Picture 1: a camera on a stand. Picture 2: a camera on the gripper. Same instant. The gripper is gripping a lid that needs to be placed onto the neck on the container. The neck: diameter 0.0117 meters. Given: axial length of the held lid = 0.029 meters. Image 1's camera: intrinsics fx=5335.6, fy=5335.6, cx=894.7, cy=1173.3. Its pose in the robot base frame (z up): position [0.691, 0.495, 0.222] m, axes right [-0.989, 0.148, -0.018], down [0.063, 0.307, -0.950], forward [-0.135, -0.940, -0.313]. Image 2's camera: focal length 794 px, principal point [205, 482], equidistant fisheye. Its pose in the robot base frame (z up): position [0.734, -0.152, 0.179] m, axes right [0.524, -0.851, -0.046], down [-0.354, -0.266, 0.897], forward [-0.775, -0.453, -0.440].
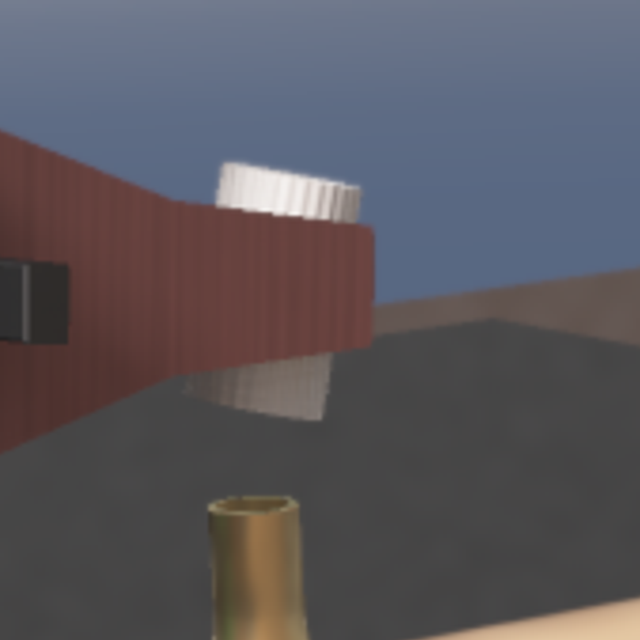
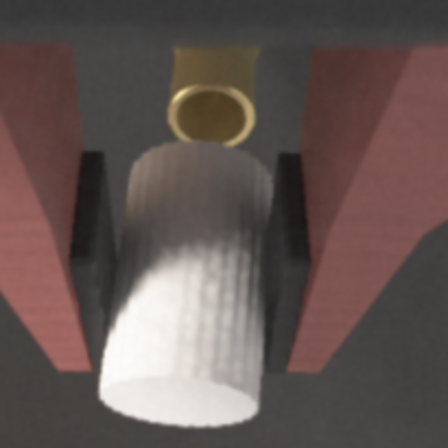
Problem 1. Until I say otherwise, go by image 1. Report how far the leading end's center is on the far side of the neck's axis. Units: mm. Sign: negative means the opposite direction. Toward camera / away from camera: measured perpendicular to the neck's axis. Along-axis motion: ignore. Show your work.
Image 1: leading end at [253, 406], neck at [253, 504]
Image 2: leading end at [201, 181], neck at [211, 118]
Let g be the gap along the axis, d the offset away from image 1's camera, and s the offset to the right in image 1
s ≈ 0.7 mm
In image 1 it looks 12.4 mm out along the axis: 0.98 g + 0.19 d = 12.4
In image 2 it looks -0.6 mm across the axis (right is positive): 0.86 d - 0.5 s = -0.6
Solving: g = 12.7 mm, d = -0.3 mm
Final answer: -0.3
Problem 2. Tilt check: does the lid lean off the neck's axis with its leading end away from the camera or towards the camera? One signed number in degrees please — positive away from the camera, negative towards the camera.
-6
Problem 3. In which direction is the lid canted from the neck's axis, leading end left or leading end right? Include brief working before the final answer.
Leading end at [253, 406]
20 mm back along its center line: [280, 249]
If it were straight, that would be at [244, 248]
The difference has a component of 35.7 px right
At about 7.97 px/mm, that's 35.7 / 7.97 = 4.5 mm
Its tail end leans asin(4.5 / 20) = 13° that way, so its leading end points left
Final answer: Left
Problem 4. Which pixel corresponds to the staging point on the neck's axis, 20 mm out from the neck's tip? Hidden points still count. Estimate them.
[244, 348]
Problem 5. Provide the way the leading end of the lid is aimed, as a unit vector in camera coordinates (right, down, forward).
[-0.19, 0.96, 0.19]
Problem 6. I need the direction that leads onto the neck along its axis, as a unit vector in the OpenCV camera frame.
[0.02, 0.95, 0.31]
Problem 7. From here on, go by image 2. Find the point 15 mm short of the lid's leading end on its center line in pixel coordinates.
[190, 287]
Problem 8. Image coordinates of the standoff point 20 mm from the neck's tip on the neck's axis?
[204, 220]
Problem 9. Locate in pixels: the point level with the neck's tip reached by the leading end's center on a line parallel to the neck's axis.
[206, 120]
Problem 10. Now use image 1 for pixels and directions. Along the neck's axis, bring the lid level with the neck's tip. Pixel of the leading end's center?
[258, 504]
